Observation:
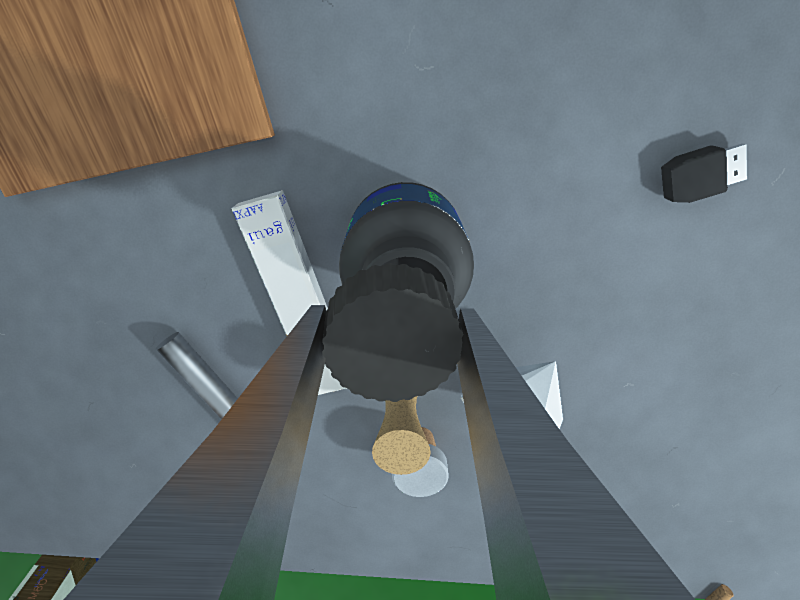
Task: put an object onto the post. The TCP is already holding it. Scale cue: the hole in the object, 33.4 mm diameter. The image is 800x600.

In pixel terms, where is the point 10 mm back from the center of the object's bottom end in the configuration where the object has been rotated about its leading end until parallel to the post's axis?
[390, 338]
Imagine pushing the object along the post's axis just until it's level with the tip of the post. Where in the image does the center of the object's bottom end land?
[391, 294]
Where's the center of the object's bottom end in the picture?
[390, 321]
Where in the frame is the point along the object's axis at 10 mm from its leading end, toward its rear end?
[392, 341]
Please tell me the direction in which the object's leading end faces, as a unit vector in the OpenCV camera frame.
[-0.06, -0.52, 0.85]
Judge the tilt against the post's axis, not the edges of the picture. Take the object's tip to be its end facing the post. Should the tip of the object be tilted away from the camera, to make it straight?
Yes
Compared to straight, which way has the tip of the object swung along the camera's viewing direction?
Toward the camera
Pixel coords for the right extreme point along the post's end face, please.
[454, 294]
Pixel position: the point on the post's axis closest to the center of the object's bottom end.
[408, 320]
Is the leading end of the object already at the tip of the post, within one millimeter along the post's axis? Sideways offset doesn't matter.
no
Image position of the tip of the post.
[407, 294]
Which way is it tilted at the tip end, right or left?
left
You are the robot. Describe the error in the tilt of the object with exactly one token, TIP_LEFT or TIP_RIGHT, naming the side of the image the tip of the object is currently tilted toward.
TIP_LEFT
